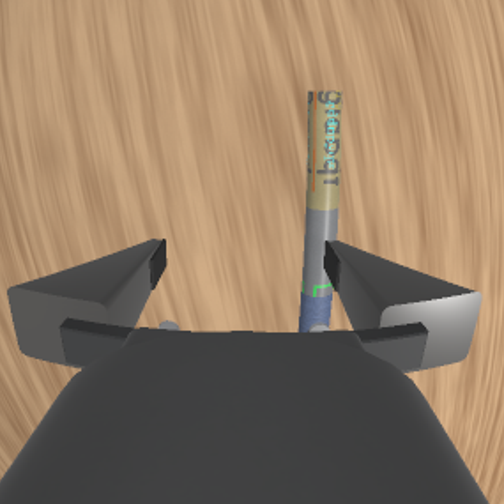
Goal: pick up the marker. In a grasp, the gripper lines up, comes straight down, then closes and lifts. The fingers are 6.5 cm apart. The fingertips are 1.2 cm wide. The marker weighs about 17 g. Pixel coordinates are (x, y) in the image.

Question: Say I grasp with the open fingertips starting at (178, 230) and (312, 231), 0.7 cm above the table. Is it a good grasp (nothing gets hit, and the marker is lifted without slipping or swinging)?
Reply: No
